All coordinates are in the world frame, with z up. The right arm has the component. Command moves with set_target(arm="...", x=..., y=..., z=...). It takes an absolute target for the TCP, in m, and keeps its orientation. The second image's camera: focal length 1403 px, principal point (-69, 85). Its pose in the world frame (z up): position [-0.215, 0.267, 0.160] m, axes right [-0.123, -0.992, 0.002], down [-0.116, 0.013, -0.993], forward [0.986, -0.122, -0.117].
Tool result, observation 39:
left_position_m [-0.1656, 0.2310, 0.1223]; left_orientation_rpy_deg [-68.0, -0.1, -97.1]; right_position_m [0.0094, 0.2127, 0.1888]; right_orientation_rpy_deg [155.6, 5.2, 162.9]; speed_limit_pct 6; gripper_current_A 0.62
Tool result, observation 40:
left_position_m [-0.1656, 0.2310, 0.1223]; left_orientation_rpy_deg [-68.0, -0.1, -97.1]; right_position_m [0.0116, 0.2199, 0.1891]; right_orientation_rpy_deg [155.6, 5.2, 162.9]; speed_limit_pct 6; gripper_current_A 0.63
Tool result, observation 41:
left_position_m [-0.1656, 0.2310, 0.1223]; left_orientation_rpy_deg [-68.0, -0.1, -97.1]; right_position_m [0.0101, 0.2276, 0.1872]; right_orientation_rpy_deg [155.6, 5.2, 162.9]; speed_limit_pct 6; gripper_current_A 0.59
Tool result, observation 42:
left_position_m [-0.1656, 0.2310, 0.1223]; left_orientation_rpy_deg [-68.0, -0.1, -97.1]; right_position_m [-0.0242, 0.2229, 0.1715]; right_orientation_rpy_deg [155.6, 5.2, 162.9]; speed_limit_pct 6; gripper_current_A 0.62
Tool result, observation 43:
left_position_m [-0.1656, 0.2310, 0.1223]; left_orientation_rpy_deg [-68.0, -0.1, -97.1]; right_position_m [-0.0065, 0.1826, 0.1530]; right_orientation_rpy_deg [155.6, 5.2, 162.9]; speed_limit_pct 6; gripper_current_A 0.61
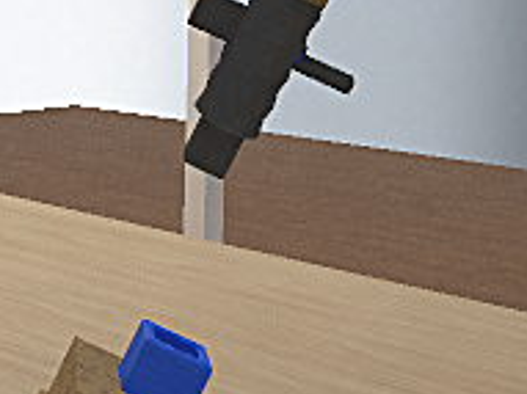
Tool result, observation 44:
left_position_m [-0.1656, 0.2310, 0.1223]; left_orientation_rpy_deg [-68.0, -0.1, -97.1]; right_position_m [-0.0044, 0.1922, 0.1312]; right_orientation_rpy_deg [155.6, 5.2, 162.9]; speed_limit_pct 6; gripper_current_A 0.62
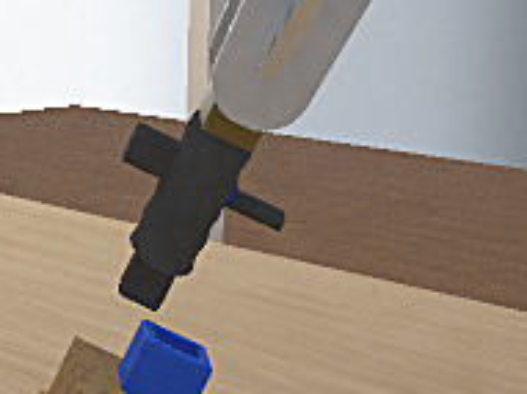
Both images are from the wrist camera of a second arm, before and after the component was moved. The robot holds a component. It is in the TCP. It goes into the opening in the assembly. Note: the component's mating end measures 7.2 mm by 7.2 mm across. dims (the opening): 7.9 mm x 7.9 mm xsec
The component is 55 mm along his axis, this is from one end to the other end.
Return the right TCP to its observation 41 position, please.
set_target(arm="right", x=0.0101, y=0.2276, z=0.1872)

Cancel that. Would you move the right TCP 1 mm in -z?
set_target(arm="right", x=-0.0044, y=0.1922, z=0.1302)
